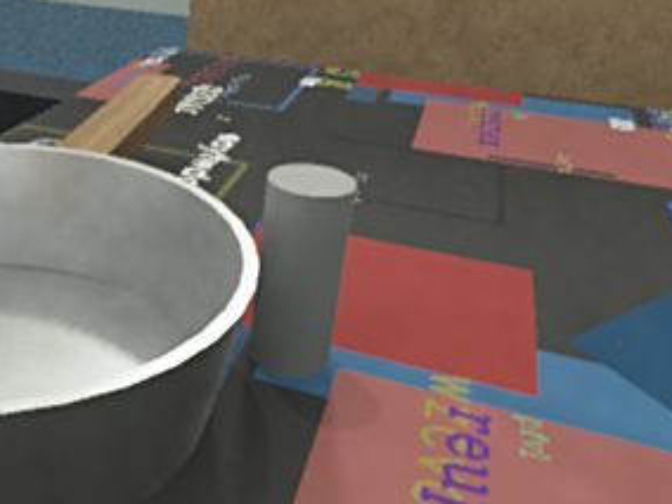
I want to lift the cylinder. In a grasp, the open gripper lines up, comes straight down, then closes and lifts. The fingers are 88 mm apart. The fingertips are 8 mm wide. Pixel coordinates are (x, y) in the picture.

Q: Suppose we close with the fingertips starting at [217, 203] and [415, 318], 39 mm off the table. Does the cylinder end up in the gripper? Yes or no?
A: Yes
